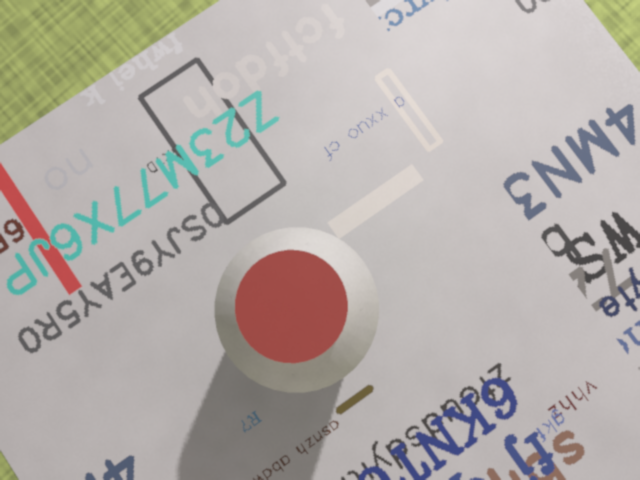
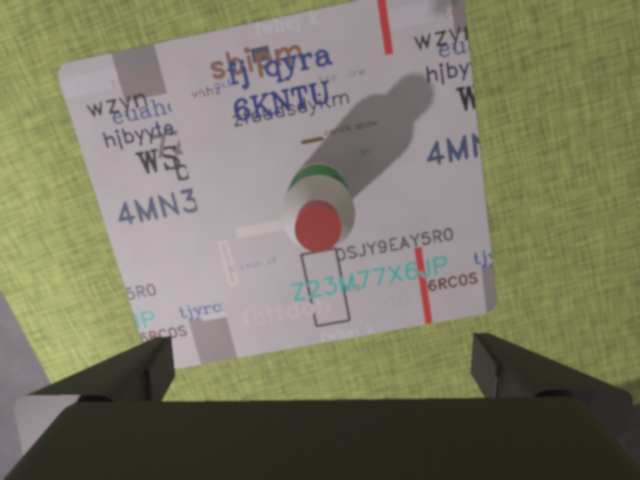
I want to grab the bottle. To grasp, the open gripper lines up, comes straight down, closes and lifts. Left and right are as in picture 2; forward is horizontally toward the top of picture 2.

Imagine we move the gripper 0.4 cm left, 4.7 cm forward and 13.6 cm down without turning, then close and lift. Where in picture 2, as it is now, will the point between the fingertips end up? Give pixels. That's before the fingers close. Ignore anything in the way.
(314, 177)

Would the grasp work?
No
